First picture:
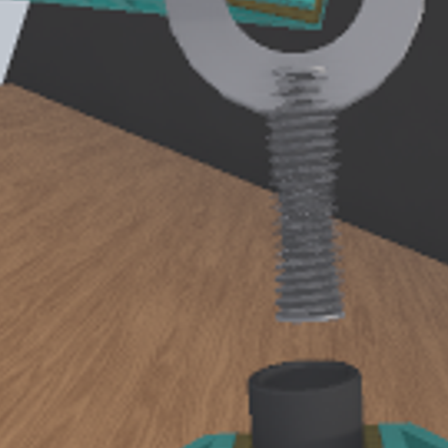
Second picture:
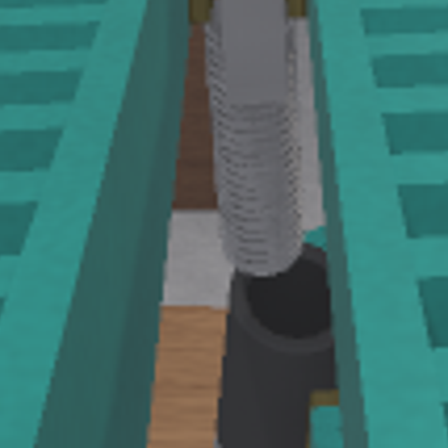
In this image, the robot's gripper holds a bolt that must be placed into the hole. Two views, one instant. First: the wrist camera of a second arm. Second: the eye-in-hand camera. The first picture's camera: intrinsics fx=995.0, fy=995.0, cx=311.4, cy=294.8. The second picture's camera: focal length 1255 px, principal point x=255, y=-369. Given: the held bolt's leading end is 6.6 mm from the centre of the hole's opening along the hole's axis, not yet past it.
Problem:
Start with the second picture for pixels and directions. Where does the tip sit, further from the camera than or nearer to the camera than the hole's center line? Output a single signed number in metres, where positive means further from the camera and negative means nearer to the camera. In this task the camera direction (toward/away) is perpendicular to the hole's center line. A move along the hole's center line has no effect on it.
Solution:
0.0005
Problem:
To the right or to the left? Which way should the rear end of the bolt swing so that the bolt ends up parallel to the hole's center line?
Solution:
right
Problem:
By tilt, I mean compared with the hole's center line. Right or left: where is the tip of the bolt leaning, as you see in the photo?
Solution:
right
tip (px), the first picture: x=310, y=318
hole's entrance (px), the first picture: x=303, y=374
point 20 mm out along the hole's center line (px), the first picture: x=293, y=226
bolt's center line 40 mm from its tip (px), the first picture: x=296, y=20
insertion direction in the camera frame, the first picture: [0.06, 0.98, 0.21]
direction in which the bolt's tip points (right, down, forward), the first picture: [0.05, 1.00, 0.08]
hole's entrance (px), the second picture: x=294, y=291
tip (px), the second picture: x=263, y=242
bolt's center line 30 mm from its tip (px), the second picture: x=250, y=39
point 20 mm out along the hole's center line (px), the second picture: x=310, y=165
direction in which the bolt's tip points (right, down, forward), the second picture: [0.05, 0.92, 0.39]
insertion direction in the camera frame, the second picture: [-0.08, 0.92, 0.39]
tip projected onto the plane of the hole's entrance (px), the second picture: x=258, y=282
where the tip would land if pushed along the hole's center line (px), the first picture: x=313, y=365
